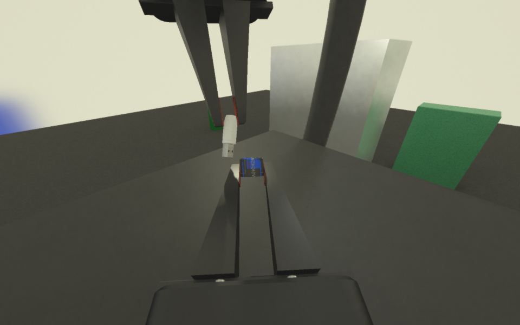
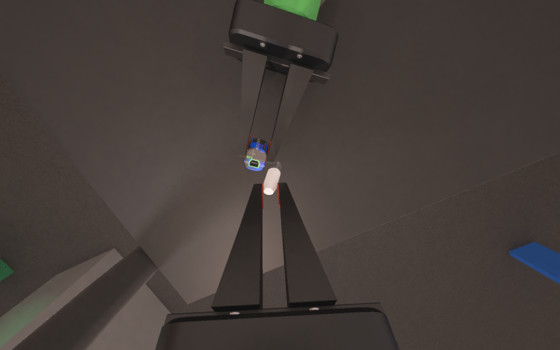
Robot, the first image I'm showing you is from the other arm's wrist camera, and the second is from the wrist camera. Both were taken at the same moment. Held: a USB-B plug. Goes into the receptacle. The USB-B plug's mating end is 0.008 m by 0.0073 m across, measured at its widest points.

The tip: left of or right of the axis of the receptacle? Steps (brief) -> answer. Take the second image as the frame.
Tip at [276, 164], receptacle at [254, 163]
Gap along the axis ≈ 1.1 mm
Pushed straight in, it lands at [276, 163]
Its miss has a component of 22.2 px right
Scale that way ≈ 1.02 px/mm
Offset = 22.2 / 1.02 = 21.8 mm
So: right
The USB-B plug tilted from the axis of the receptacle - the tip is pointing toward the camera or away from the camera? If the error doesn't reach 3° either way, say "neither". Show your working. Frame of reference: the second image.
Tip at [276, 164]
30 mm back along its center line: [270, 185]
If it were straight, that would be at [274, 186]
The difference has a component of 0.2 px toward the camera
At about 0.79 px/mm, that's 0.2 / 0.79 = 0.3 mm
Its rear end leans asin(0.3 / 30) = 1° that way, so its tip points away from the camera
So: neither
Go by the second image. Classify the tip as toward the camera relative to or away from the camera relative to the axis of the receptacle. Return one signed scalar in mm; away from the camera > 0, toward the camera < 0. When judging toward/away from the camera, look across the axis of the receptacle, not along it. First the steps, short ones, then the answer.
The second image: tip at [276, 164], receptacle at [254, 163]
The first image: tip at [228, 157], receptacle at [251, 157]
Let g be the gap along the axis, d the offset away from the second image's camera, and s the offset to the right in the second image
s ≈ 21.7 mm
In the second image it looks -4.3 mm out along the axis: 0.67 g + 0.74 d - 0.06 s = -4.3
In the first image it looks 1.0 mm out along the axis: 1.0 g + 0.01 d = 1.0
Solving: g = 1.1 mm, d = -5.0 mm
So: -5.0
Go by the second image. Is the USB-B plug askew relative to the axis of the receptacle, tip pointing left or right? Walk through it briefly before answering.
Tip at [276, 164]
30 mm back along its center line: [270, 185]
If it were straight, that would be at [274, 186]
The difference has a component of 4.5 px left
At about 1.16 px/mm, that's 4.5 / 1.16 = 3.9 mm
Its rear end leans asin(3.9 / 30) = 7° that way, so its tip points right
So: right
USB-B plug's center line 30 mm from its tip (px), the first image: [230, 123]
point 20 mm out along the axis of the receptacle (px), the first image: [250, 135]
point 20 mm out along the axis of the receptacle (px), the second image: [251, 177]
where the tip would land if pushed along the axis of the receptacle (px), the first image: [228, 158]
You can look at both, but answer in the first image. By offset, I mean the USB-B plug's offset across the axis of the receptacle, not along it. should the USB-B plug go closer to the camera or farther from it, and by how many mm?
farther from the camera, 5.6 mm
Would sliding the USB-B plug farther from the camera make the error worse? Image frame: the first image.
No
